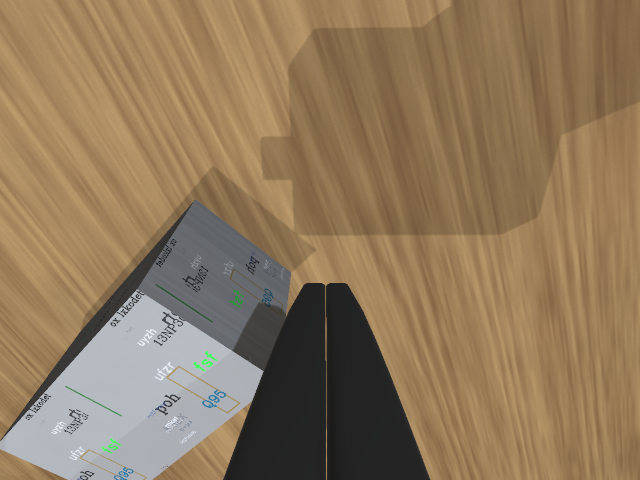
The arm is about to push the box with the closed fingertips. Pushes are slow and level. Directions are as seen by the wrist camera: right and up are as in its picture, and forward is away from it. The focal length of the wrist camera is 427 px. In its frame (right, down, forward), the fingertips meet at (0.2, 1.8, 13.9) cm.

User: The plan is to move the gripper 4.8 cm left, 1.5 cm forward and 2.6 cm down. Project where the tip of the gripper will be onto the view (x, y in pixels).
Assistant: (192, 362)

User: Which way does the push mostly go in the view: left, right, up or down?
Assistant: left

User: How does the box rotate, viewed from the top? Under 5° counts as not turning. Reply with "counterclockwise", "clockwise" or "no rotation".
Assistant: no rotation
